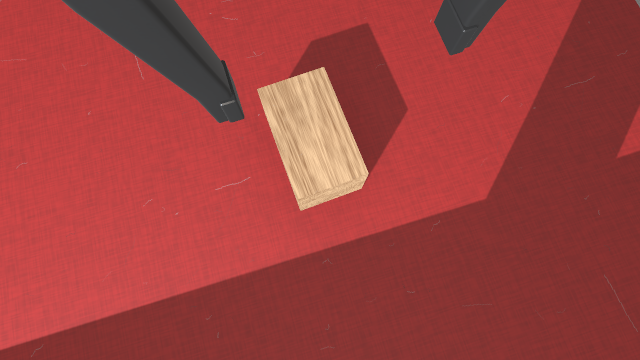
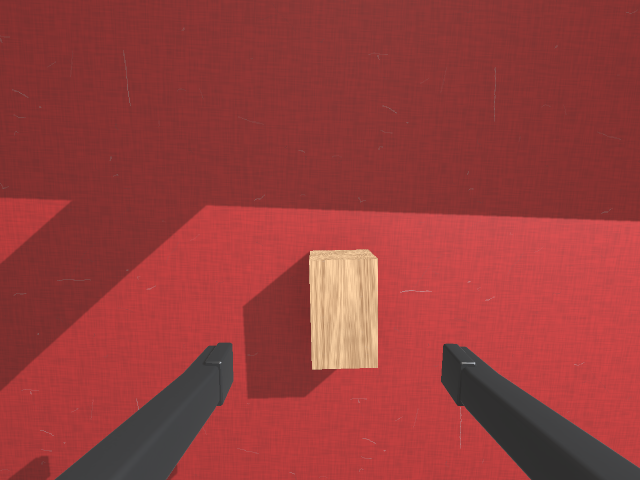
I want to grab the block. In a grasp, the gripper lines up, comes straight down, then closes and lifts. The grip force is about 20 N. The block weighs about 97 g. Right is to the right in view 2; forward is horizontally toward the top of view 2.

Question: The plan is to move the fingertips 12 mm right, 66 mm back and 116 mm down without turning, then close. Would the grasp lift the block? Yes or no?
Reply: No
